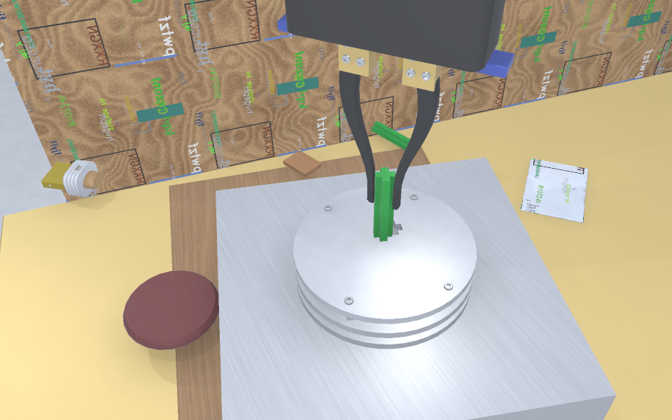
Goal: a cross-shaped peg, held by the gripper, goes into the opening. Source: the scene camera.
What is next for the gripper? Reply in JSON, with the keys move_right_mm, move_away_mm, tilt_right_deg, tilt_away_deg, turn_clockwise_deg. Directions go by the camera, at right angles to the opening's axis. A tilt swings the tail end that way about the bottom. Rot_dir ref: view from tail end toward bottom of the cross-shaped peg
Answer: {"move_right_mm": 6.1, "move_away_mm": 9.7, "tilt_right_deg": 0, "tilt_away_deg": 3, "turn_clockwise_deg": -6}

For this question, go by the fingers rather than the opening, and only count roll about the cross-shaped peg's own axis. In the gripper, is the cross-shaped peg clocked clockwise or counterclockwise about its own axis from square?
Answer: counterclockwise
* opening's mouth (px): [392, 228]
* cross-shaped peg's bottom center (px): [382, 234]
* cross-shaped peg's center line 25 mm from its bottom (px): [383, 208]
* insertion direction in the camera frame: [0.03, 0.73, 0.68]
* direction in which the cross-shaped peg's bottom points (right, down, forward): [0.02, 0.70, 0.71]
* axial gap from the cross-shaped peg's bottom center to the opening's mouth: 3 mm
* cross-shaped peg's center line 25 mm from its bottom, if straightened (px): [383, 206]
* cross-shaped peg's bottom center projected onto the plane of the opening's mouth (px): [382, 237]
